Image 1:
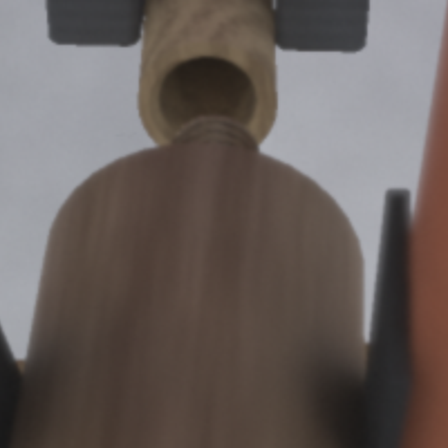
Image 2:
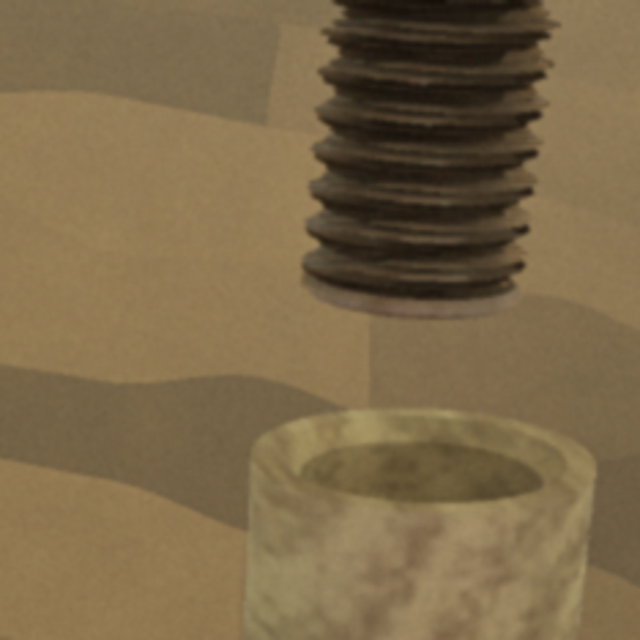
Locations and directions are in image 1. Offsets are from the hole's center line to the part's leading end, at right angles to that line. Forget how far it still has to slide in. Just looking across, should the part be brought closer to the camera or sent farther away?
closer

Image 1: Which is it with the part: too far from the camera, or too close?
Too far from the camera, 1.2 mm.

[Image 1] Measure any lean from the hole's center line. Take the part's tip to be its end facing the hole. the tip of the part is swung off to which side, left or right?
right

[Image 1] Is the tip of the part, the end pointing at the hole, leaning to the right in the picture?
Yes

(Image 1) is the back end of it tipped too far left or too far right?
left

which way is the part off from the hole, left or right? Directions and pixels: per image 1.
right

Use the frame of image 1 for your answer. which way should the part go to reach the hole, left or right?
left

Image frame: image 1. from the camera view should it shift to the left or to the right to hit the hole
to the left
